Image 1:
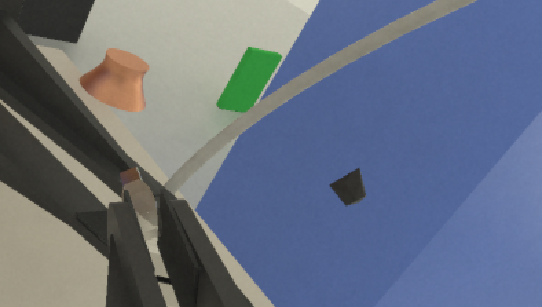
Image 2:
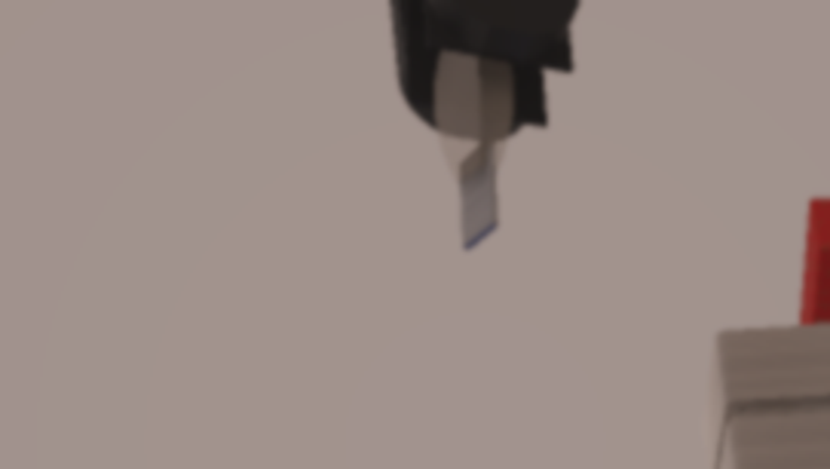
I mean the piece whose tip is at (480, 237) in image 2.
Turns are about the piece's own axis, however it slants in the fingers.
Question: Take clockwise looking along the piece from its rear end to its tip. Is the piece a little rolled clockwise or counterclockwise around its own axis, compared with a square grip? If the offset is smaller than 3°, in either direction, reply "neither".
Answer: counterclockwise

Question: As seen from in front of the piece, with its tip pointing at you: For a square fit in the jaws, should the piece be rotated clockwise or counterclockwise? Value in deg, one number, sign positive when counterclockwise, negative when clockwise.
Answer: 22

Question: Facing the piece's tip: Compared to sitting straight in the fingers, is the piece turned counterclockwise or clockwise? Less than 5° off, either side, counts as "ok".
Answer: clockwise

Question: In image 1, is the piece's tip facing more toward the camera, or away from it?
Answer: away

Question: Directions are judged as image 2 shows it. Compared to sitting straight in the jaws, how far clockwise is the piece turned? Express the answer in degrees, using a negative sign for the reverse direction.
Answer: 22
